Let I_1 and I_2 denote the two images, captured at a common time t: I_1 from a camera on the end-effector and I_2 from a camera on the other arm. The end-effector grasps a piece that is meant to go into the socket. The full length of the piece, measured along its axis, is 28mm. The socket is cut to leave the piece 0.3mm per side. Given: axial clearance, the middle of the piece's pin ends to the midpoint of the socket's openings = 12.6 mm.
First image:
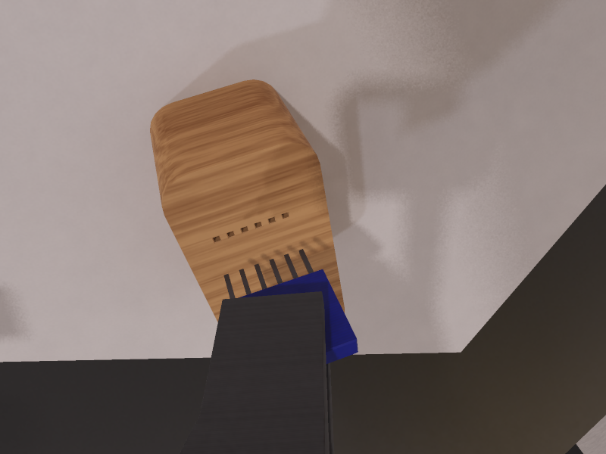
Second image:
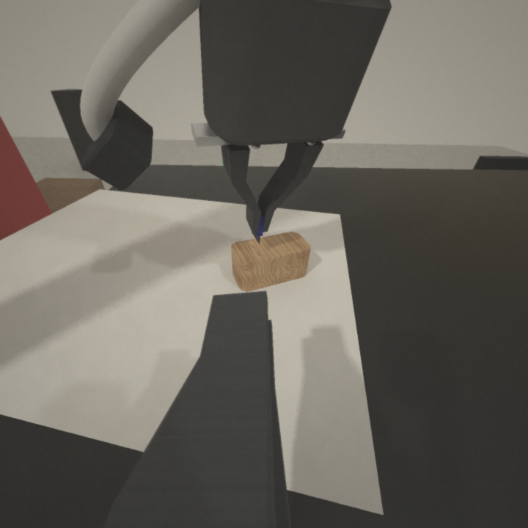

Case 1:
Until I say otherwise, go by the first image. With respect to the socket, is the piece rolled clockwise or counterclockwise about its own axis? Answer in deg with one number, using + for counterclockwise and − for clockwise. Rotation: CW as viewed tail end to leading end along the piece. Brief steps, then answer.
Across its leading end, its midline runs from [224, 276] to [303, 250]
Matched to the socket, that would run from [224, 277] to [303, 249]
So it's rolled about 2° clockwise
Final answer: -2
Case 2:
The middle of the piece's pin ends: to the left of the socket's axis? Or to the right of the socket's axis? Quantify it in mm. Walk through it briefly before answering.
Leading end at [264, 263], socket at [251, 227]
Gap along the axis ≈ 12.6 mm
Pushed straight in, it lands at [251, 227]
Its miss has a component of 0.5 px left
Scale that way ≈ 4.14 px/mm
Offset = 0.5 / 4.14 = 0.1 mm
Final answer: Left, 0.1 mm
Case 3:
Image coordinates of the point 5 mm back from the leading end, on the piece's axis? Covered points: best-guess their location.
[270, 279]
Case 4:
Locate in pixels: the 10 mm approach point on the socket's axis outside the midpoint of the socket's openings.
[261, 255]
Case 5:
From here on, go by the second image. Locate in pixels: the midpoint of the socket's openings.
[255, 250]
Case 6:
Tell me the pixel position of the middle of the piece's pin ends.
[255, 238]
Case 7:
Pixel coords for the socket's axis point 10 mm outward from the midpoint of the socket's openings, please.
[255, 241]
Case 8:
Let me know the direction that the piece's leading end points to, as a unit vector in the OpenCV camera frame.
[-0.02, 0.79, 0.61]
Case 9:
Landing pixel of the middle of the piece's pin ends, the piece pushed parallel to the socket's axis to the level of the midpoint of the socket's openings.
[255, 250]
